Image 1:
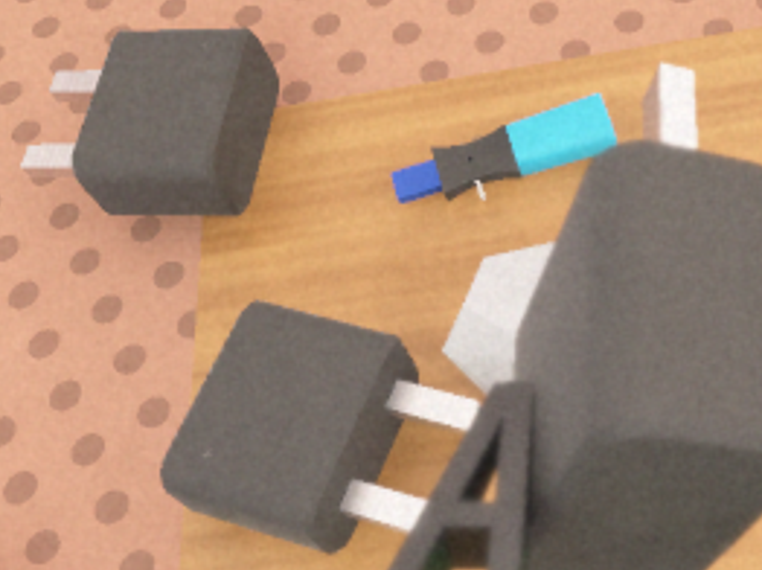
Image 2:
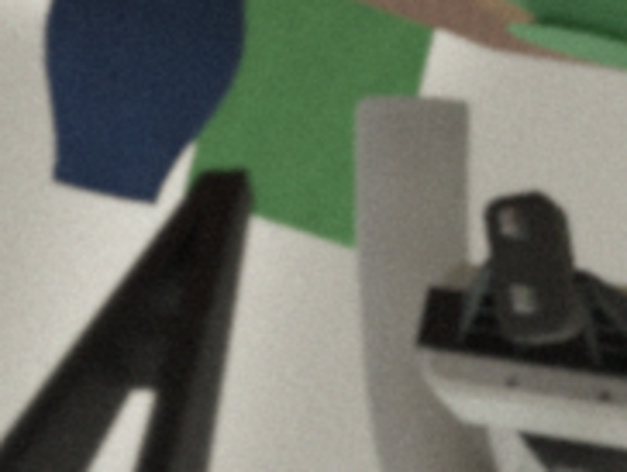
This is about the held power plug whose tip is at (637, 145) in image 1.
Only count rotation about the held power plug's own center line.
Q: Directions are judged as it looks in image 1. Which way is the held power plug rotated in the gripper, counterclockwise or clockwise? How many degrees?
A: Clockwise, 18°
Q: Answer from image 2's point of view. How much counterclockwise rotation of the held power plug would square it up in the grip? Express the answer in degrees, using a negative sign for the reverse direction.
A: -18
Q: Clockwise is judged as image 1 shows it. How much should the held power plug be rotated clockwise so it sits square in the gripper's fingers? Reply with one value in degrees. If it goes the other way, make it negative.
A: -18
